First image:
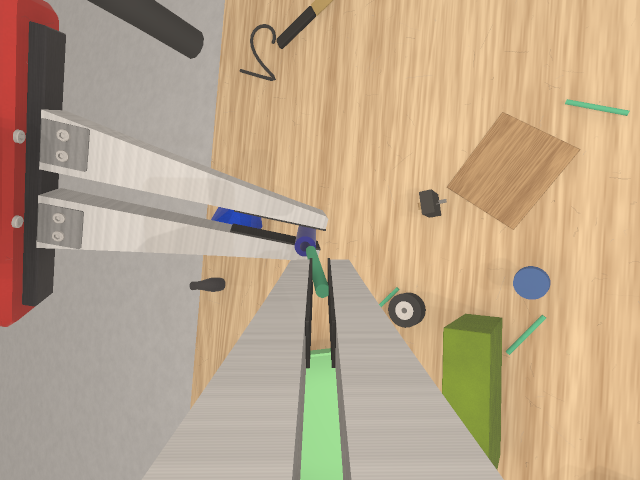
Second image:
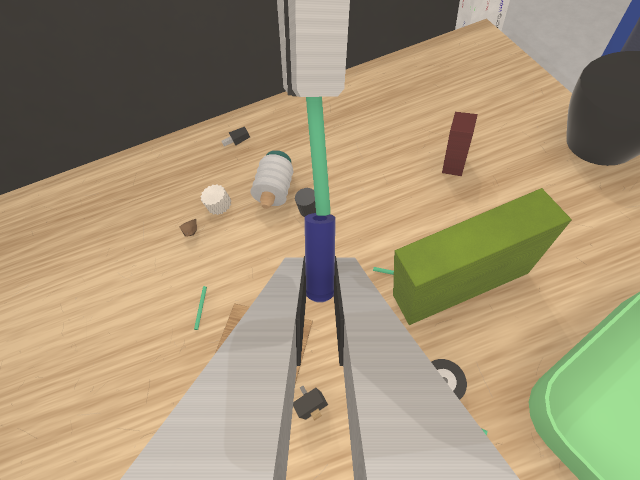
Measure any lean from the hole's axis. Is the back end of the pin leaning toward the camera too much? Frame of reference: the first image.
Yes
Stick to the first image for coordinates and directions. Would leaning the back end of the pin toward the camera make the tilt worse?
Yes
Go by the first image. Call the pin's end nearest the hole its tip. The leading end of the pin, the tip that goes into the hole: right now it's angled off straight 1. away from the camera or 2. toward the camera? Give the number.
1
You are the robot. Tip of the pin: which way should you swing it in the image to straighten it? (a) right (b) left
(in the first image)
a
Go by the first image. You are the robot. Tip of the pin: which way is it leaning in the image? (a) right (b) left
b
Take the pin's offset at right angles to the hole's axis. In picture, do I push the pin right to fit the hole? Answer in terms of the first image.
No
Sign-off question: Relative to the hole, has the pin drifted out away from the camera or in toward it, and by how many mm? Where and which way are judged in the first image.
Out away from the camera, 1.5 mm
